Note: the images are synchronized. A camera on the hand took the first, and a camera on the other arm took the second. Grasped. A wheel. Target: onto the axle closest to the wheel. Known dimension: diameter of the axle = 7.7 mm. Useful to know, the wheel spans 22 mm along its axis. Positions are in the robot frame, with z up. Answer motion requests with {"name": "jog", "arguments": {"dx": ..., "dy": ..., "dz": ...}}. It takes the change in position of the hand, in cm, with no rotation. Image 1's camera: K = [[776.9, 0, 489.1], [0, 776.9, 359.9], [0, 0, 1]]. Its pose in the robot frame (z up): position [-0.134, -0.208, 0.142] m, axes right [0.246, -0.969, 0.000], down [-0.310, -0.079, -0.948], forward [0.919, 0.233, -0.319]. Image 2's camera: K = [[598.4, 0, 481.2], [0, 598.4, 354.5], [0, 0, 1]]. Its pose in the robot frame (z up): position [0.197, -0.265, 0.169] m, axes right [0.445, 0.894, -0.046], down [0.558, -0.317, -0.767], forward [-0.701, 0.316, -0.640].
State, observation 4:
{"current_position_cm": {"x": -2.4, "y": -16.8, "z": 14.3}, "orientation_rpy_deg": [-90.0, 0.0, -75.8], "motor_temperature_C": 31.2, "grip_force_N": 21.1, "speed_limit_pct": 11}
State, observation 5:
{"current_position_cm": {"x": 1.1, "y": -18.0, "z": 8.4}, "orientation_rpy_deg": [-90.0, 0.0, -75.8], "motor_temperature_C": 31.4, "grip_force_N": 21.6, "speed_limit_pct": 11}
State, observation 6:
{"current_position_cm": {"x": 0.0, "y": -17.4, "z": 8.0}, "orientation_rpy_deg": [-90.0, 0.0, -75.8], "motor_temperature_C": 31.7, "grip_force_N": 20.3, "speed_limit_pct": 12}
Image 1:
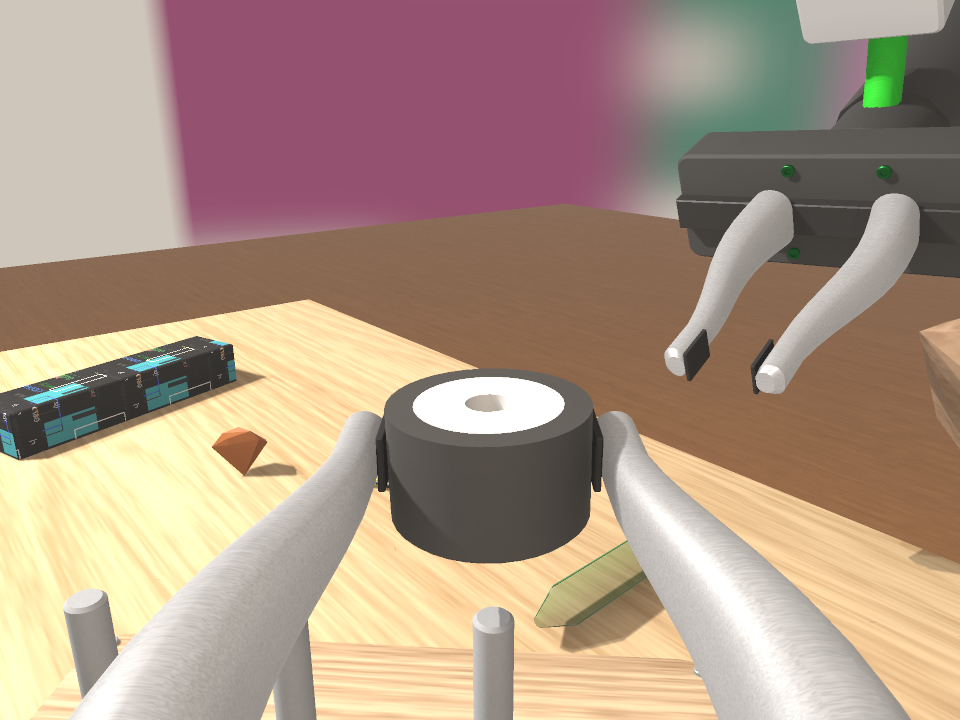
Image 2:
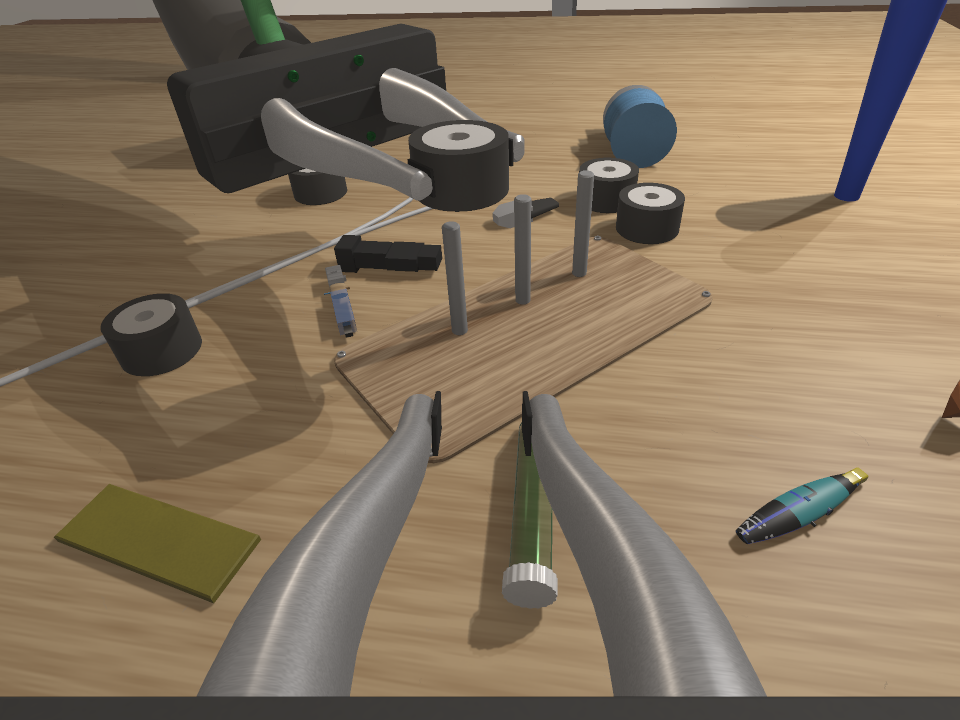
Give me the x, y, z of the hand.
{"x": 0.0, "y": -17.4, "z": 8.0}
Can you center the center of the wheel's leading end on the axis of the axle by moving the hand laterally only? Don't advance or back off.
{"name": "jog", "arguments": {"dx": -0.8, "dy": -0.3, "dz": 0.0}}
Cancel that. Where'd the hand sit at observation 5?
{"x": 1.1, "y": -18.0, "z": 8.4}
